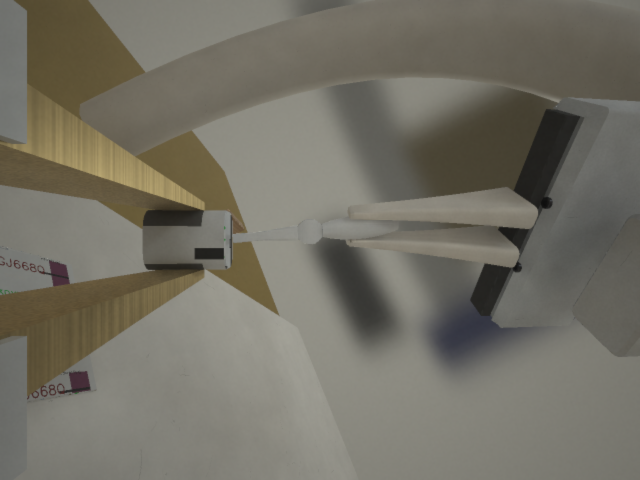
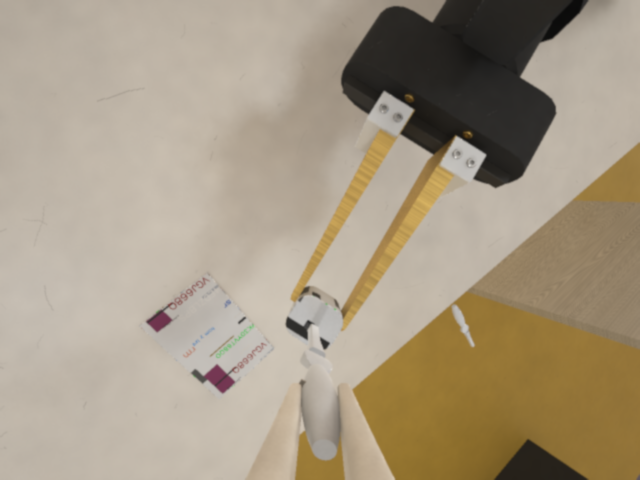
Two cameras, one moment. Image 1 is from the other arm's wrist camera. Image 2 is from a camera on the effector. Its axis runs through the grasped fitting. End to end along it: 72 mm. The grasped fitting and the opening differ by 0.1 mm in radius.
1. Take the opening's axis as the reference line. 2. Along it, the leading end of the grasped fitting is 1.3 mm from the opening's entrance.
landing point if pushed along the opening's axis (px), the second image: (313, 328)
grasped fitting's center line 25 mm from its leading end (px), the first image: (292, 233)
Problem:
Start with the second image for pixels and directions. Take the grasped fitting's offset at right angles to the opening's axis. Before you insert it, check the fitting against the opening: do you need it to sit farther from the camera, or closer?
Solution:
Closer
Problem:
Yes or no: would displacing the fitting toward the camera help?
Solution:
Yes
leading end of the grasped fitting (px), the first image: (233, 238)
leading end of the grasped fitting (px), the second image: (313, 328)
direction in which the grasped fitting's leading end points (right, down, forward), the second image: [-0.06, -0.09, 0.99]
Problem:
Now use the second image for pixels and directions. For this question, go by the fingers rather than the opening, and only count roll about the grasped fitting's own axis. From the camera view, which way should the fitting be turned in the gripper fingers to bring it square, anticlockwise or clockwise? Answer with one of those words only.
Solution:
anticlockwise
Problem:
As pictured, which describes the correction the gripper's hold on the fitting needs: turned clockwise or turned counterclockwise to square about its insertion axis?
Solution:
It needs to be turned counterclockwise.
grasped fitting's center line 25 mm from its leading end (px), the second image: (315, 353)
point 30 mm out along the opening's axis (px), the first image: (301, 243)
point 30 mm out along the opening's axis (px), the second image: (306, 348)
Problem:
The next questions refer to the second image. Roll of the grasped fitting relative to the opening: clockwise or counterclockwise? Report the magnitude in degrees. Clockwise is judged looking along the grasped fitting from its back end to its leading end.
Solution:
Can't tell exactly from this view: probably between 12.0° clockwise and 16.0° counterclockwise. I'd look again from closer, or from another side.
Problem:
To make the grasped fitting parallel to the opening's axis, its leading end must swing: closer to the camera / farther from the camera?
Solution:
farther
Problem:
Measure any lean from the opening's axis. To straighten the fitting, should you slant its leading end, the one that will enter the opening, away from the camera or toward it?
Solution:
away
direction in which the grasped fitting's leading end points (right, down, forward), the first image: [-0.98, 0.09, -0.16]
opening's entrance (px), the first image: (230, 243)
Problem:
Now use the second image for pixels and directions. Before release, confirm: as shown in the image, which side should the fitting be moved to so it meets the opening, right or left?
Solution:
Left
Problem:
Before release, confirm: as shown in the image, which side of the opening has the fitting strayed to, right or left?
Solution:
Right
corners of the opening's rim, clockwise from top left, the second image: (307, 319), (315, 324), (310, 331), (303, 326)
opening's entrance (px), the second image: (309, 325)
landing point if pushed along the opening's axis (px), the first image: (230, 238)
